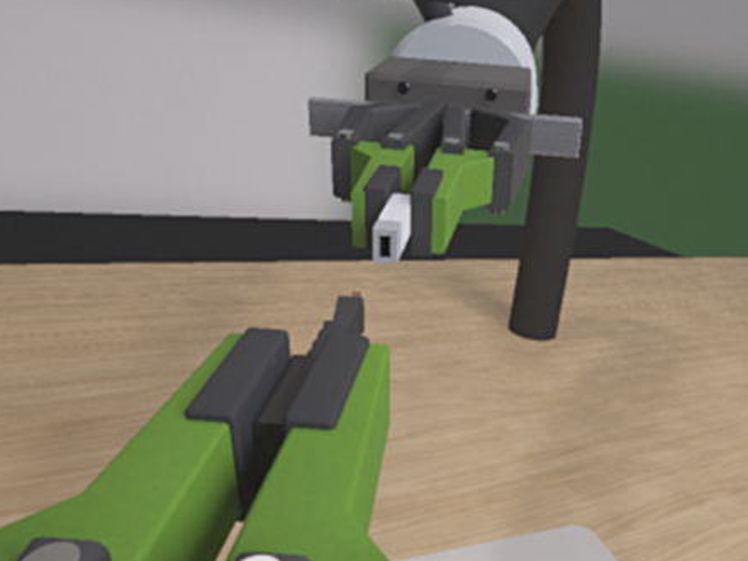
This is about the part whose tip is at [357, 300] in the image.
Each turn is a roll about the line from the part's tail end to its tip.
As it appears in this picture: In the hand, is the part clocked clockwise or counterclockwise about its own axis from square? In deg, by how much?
0°
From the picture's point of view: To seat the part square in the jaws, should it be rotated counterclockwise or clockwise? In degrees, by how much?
0°
